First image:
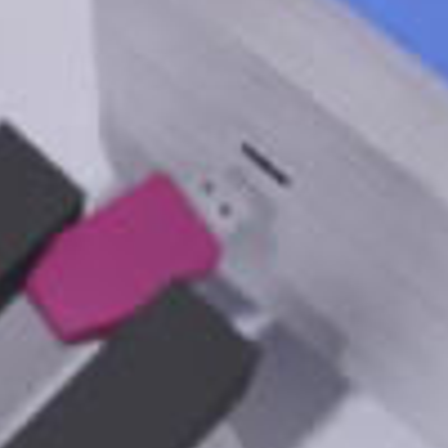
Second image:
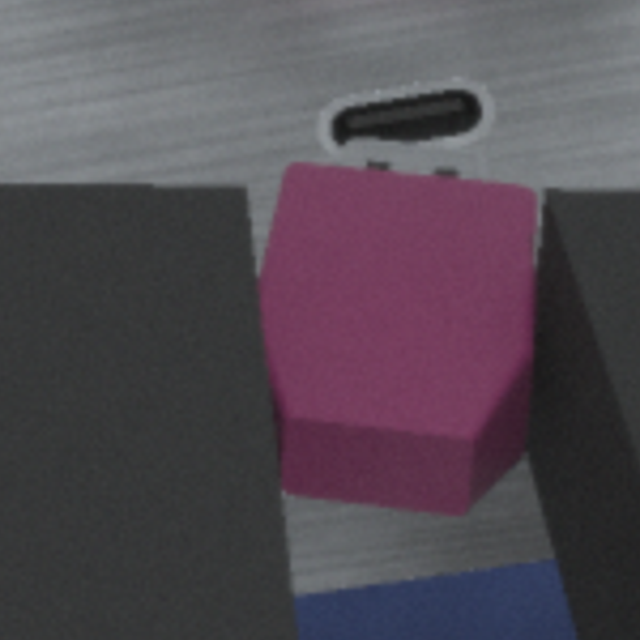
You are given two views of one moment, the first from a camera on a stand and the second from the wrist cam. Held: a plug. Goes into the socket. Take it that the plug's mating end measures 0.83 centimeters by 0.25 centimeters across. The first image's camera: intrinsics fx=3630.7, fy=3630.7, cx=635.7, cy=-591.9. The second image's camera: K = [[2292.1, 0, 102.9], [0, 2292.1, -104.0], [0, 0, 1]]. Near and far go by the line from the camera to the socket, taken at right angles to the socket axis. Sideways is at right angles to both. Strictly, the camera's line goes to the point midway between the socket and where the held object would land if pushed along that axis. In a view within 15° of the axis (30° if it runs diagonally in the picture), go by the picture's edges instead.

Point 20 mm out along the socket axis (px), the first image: [147, 266]
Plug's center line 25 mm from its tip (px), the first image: [69, 298]
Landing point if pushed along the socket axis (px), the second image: [408, 117]
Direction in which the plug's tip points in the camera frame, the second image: [0.18, -0.37, 0.91]
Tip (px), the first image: [236, 189]
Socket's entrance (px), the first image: [264, 164]
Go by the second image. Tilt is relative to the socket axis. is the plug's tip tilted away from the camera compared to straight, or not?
yes
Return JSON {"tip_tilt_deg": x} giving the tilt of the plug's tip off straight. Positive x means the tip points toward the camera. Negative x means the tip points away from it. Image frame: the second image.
{"tip_tilt_deg": -2}
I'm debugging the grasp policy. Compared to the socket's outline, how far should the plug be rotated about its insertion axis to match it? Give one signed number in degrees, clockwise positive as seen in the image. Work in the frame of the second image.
-13°
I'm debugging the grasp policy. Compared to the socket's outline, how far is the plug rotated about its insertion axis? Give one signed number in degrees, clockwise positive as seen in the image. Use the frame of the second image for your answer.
13°
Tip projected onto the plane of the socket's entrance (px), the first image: [265, 164]
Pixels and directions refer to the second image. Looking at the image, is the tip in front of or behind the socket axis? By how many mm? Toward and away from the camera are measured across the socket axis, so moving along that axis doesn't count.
0 mm
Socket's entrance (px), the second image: [405, 120]
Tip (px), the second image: [414, 161]
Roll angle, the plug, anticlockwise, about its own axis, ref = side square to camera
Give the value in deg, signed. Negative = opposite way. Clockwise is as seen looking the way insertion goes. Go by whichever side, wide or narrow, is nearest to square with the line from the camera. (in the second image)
+3
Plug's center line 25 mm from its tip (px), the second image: [381, 421]
